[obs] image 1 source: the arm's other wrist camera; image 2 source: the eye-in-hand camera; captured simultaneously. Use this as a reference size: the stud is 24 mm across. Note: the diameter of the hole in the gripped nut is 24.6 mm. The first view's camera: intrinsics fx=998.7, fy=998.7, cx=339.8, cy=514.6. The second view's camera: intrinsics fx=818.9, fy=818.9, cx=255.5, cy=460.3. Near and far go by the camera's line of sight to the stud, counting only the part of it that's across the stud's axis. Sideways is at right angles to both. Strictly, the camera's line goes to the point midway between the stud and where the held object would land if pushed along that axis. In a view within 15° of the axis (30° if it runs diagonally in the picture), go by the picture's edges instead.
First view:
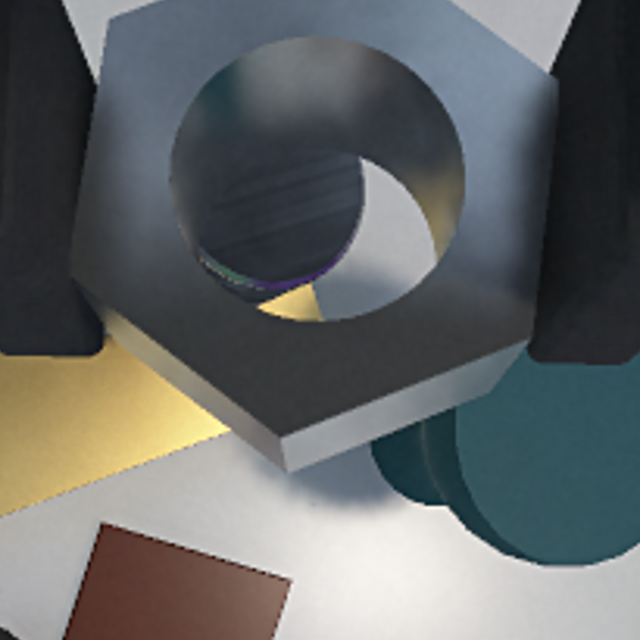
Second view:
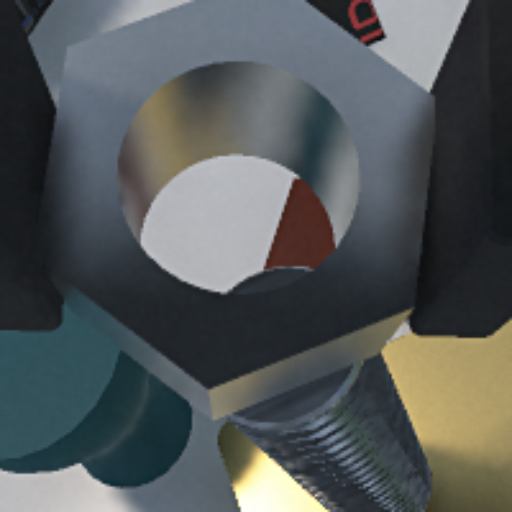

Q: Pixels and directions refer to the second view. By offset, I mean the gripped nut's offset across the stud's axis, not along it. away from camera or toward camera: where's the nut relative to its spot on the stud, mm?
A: away from camera, 10.0 mm

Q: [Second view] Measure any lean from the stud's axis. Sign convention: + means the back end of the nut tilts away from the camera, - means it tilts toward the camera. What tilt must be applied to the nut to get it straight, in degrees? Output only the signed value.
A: +19

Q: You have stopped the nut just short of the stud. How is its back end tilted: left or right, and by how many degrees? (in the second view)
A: Right, 11°
